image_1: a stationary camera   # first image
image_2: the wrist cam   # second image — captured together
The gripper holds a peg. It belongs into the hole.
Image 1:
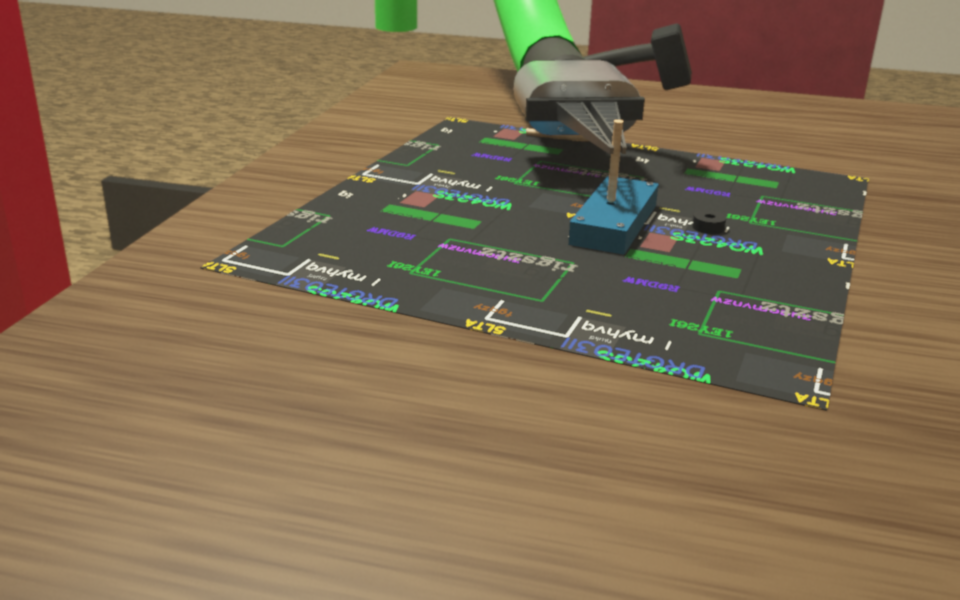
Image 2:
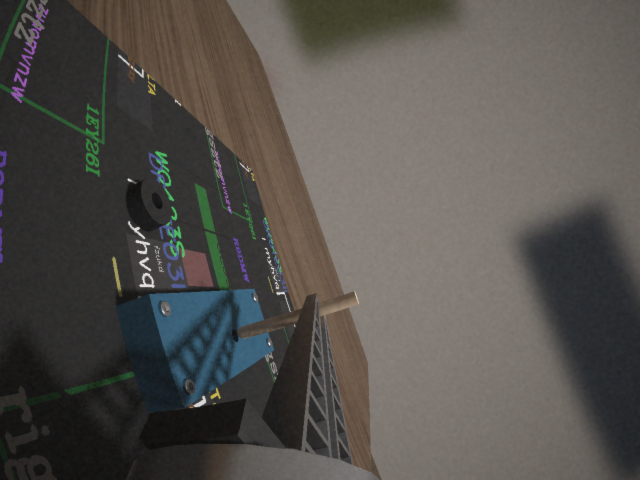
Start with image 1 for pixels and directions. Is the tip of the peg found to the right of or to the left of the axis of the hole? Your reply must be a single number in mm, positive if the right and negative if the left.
0.2
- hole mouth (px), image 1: (610, 203)
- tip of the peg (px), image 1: (611, 202)
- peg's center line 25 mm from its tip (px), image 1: (614, 167)
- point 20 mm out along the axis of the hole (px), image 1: (613, 175)
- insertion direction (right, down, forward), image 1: [-0.02, 0.89, 0.45]
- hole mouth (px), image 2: (235, 335)
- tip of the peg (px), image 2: (238, 334)
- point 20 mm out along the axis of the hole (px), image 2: (274, 324)
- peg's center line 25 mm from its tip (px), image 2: (287, 319)
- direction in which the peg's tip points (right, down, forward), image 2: [-0.94, 0.33, 0.12]
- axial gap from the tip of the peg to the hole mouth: 1.3 mm
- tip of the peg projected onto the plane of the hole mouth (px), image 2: (235, 334)
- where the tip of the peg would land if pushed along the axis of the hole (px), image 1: (610, 203)
